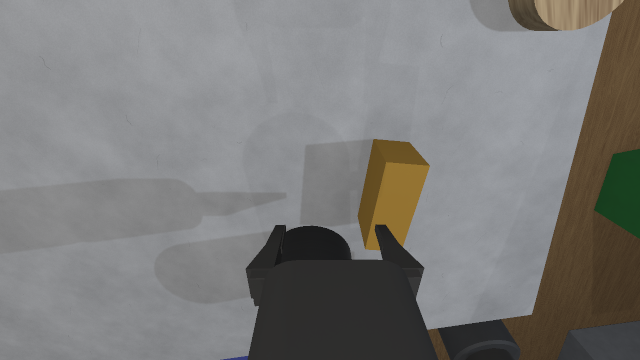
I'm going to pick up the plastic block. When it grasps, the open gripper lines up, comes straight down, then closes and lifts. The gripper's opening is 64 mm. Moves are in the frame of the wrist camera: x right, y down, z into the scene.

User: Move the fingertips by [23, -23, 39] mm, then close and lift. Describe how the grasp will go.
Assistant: A finger hits the plastic block on the way in.

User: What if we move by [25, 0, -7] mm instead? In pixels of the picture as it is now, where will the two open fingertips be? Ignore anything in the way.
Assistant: [320, 229] and [413, 228]

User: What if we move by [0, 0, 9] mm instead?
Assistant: [287, 225] and [372, 225]

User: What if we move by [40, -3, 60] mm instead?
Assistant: [336, 212] and [403, 212]

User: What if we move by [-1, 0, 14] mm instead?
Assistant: [287, 224] and [370, 223]
